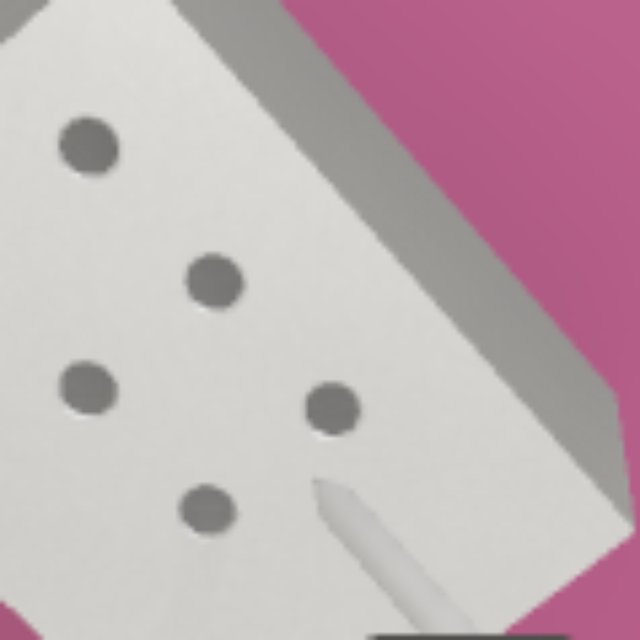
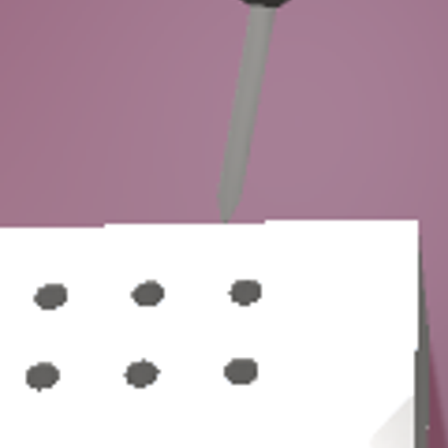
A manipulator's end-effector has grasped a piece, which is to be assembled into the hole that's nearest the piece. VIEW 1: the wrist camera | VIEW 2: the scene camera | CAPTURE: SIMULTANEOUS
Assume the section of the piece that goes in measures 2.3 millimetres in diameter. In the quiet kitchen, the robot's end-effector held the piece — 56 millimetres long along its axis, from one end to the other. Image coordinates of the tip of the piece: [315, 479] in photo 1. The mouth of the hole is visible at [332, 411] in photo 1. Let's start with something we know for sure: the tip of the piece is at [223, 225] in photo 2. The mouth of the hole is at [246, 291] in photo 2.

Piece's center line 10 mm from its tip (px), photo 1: [381, 555]
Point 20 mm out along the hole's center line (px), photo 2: [222, 167]
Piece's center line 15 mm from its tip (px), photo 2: [246, 99]
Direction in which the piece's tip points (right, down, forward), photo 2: [-0.24, 0.76, 0.60]
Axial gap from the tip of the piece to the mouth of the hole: 11 mm
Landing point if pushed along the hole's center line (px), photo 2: [237, 292]
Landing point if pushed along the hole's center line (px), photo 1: [321, 400]
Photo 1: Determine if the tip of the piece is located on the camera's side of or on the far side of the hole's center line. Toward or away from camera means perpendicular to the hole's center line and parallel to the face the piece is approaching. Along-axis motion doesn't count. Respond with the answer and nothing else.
Camera's side
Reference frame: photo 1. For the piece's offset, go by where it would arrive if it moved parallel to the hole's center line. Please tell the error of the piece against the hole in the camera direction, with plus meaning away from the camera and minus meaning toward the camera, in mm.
-1 mm
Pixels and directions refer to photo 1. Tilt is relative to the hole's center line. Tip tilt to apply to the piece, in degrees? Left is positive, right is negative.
-22°
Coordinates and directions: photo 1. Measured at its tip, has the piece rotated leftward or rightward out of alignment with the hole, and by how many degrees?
Leftward, 22°
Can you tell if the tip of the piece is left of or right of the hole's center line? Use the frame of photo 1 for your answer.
Left
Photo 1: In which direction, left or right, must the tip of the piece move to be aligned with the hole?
Right
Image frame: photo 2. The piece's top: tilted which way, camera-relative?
Away from the camera.
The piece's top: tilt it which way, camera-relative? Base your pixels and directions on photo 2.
Toward the camera.
